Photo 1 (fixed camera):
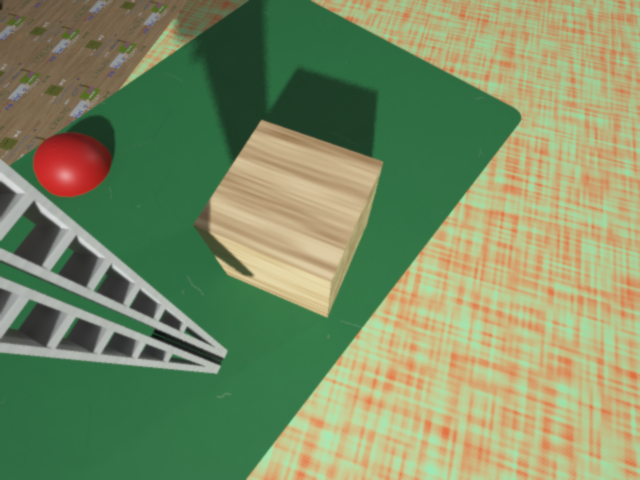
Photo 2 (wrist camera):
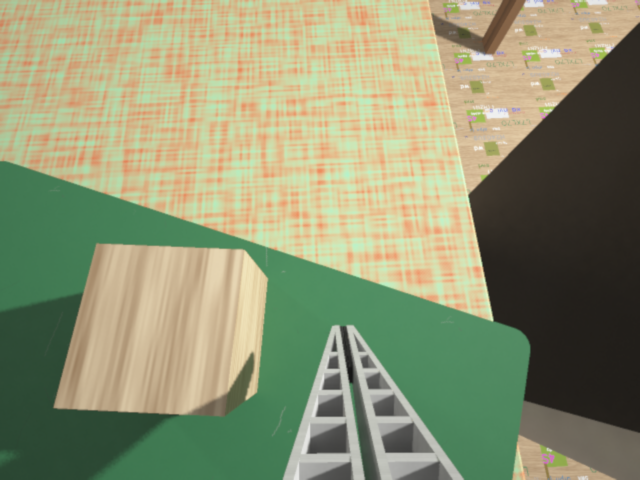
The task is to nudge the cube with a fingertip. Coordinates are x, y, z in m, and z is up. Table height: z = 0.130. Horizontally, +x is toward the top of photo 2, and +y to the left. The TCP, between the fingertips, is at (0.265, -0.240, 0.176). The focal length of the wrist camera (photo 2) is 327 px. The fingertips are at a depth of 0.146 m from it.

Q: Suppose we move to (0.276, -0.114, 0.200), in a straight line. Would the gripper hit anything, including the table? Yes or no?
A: Yes
